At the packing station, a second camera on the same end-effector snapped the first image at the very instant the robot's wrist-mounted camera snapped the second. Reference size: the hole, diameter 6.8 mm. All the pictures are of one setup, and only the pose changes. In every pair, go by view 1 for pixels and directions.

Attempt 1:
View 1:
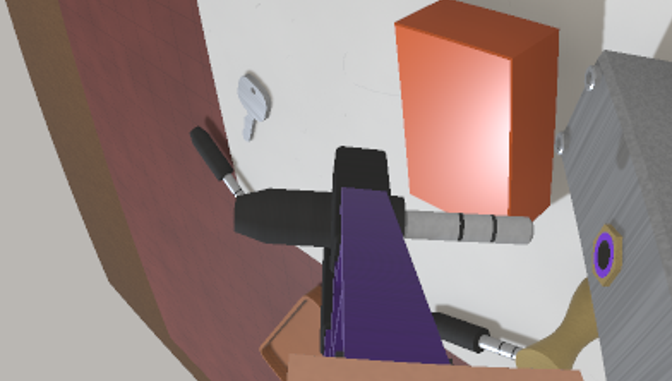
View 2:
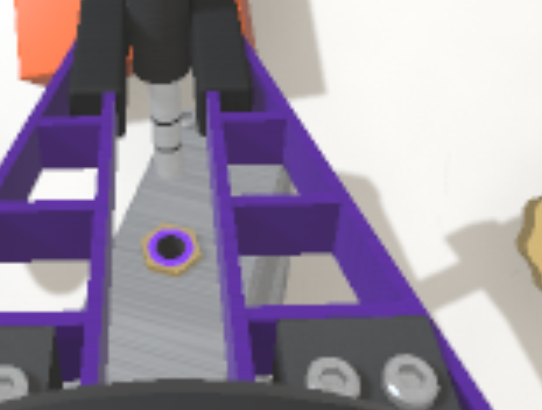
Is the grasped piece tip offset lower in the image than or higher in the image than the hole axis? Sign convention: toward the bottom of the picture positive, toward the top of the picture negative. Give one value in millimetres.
-4.2

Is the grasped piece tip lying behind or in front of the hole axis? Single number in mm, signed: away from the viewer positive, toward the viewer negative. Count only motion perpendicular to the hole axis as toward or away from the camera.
5.5

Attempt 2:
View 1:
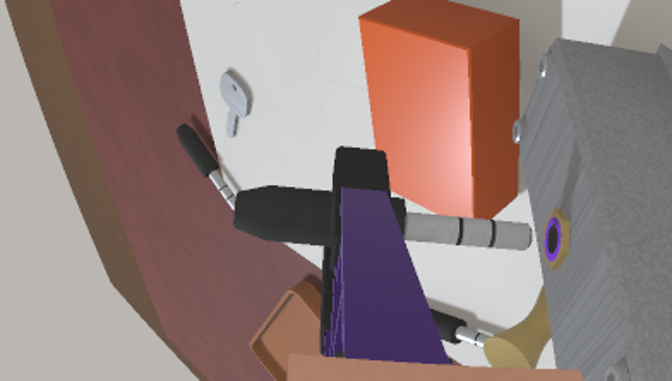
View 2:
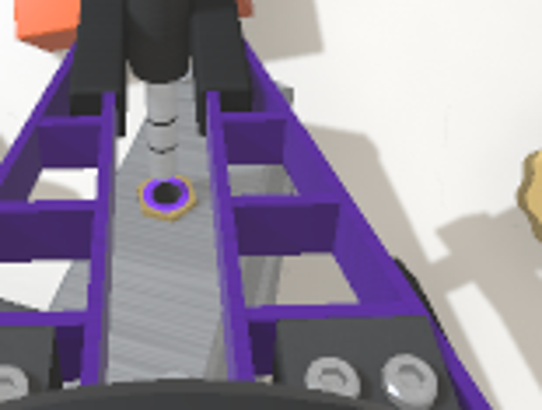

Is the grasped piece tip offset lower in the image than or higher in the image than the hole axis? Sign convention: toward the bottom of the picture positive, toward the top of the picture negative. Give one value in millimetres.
-0.1

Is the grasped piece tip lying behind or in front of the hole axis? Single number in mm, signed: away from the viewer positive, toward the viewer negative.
1.3

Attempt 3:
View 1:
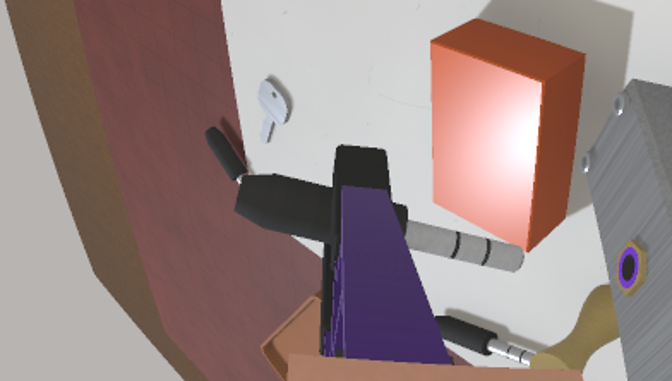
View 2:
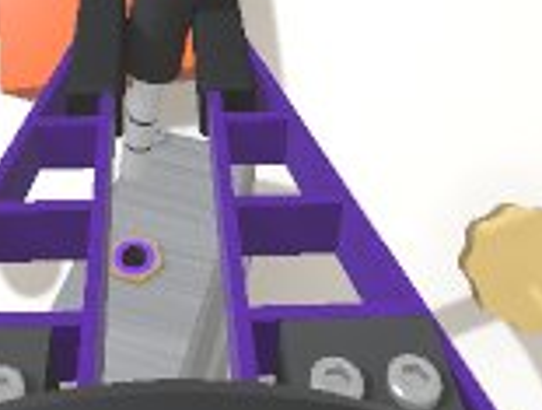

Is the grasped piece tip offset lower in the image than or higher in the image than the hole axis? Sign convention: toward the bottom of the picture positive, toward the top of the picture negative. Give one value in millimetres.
0.9

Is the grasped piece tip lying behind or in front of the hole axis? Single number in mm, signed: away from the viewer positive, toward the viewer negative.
-1.1

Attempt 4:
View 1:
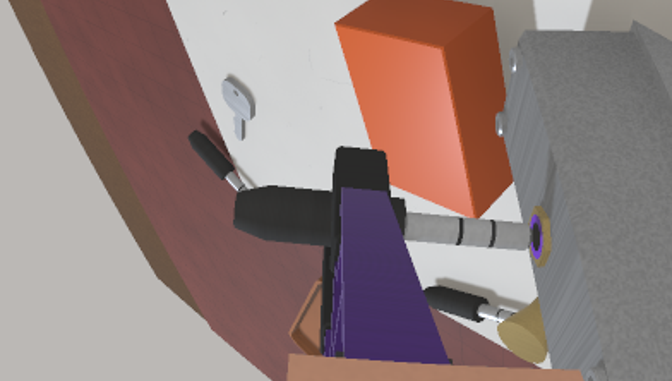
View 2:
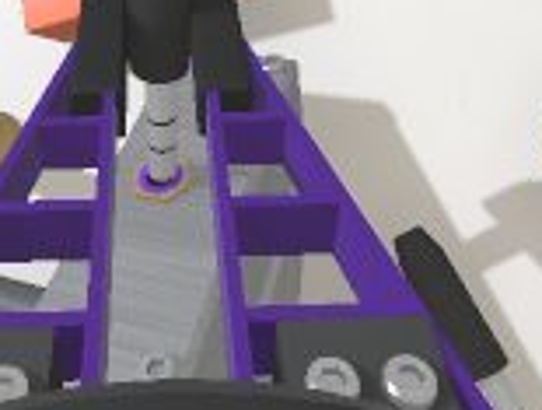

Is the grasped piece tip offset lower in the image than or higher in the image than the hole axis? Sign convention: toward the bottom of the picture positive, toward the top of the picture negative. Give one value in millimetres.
0.1

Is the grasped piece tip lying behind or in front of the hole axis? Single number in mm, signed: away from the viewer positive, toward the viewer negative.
-1.5

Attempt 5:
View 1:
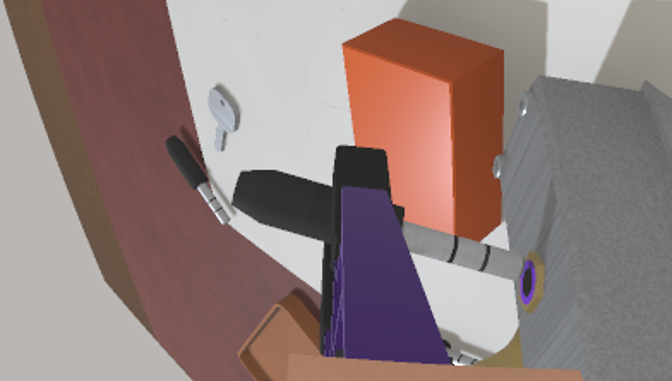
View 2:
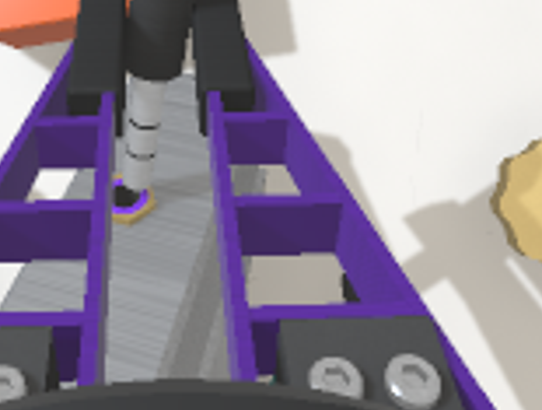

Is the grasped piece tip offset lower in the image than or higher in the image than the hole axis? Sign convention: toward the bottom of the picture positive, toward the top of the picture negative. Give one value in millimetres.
-3.0

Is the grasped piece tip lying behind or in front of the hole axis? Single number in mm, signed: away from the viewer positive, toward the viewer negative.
-0.4
